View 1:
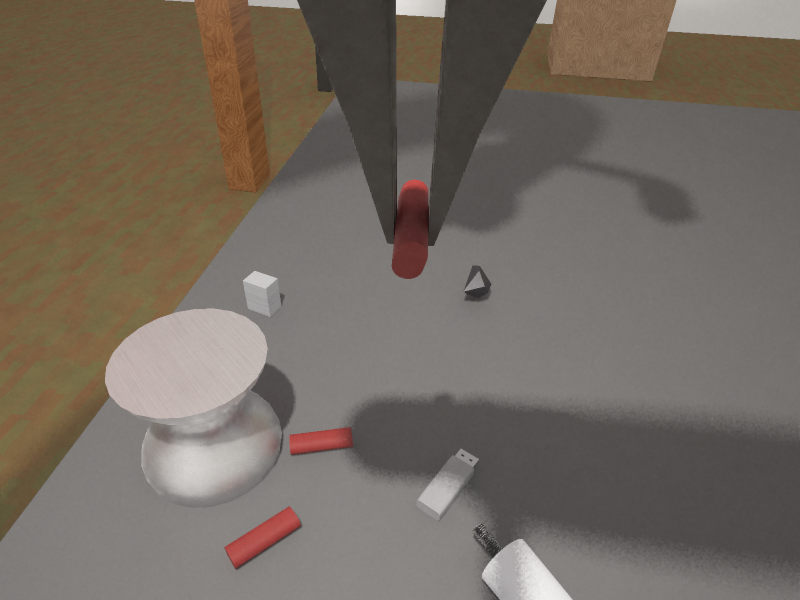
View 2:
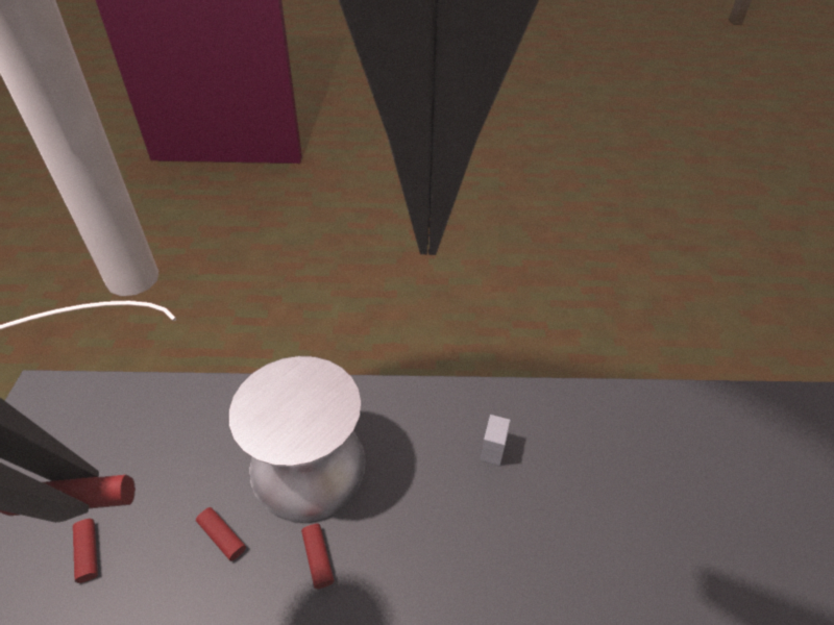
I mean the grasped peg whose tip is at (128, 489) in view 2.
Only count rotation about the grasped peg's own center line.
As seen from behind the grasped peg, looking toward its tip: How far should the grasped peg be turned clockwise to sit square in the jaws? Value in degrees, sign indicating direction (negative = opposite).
-15
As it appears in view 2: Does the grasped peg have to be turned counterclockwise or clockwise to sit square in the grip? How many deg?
clockwise, 15 degrees
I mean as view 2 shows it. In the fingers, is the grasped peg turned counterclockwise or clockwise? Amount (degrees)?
counterclockwise, 15 degrees
